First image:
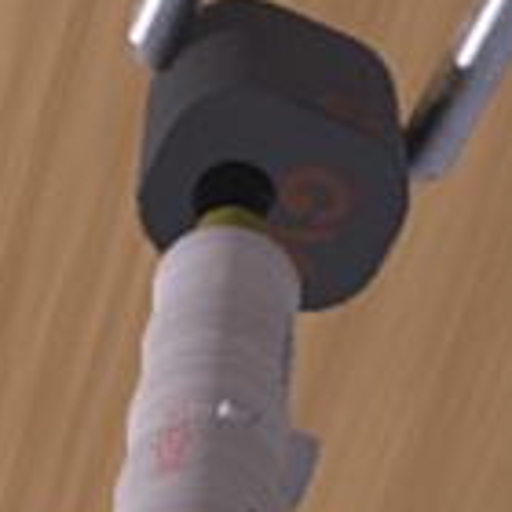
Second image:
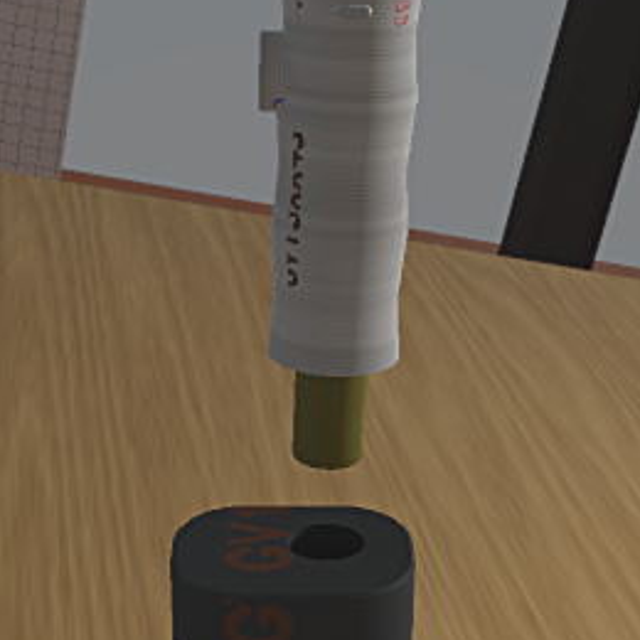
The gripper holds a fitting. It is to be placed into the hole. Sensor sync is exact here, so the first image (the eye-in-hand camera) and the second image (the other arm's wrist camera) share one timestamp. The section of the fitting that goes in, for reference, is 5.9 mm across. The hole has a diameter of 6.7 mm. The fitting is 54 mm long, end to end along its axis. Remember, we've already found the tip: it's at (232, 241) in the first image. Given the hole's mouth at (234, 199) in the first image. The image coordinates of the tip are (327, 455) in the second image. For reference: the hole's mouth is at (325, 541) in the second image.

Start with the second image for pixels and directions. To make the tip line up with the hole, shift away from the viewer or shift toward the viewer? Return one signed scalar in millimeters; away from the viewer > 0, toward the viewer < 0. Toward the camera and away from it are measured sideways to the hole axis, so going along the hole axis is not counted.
0.0

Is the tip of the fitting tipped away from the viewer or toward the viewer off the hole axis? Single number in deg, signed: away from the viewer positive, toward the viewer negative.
-1

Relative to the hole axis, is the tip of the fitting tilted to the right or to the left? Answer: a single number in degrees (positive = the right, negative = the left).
-2

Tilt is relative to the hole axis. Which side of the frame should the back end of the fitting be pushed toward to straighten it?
Left
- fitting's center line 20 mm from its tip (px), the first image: (218, 363)
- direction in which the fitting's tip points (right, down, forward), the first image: [0.08, -0.46, 0.88]
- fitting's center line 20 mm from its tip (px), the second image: (339, 217)
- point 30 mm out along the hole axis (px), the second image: (329, 191)
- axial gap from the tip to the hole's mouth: 8.0 mm
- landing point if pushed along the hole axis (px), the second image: (326, 541)
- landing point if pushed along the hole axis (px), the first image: (233, 199)
